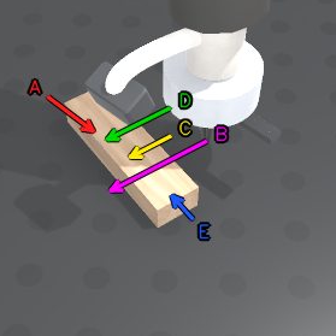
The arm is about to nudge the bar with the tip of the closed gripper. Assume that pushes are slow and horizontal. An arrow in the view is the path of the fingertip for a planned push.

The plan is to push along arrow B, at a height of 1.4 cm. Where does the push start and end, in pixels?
From [205, 141] to [111, 190]

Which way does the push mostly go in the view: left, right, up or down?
left

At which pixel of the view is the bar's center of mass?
[128, 152]

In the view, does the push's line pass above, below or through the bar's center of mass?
Below it

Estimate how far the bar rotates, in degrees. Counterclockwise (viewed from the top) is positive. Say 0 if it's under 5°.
-40
